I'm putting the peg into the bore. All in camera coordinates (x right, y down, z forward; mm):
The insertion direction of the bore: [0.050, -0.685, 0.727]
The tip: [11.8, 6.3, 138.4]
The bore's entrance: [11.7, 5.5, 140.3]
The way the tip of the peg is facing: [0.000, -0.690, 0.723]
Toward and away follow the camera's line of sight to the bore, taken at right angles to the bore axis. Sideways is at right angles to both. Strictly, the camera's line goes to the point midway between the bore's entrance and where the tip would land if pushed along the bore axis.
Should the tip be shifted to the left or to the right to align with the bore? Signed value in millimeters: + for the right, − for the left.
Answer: -0.3
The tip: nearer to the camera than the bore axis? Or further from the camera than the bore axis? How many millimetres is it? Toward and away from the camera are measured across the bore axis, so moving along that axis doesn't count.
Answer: nearer, 0.7 mm
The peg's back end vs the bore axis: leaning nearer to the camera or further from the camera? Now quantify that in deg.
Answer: further, 1 degree
